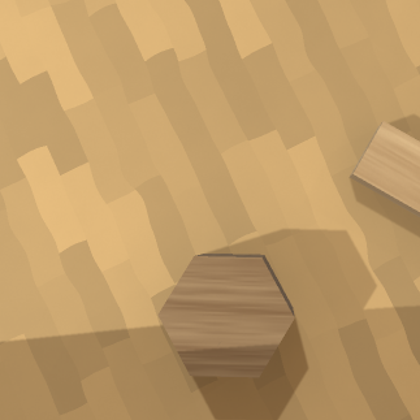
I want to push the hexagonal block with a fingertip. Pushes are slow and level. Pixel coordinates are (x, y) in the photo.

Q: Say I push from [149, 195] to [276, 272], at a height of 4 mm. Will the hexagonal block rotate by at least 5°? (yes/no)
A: yes
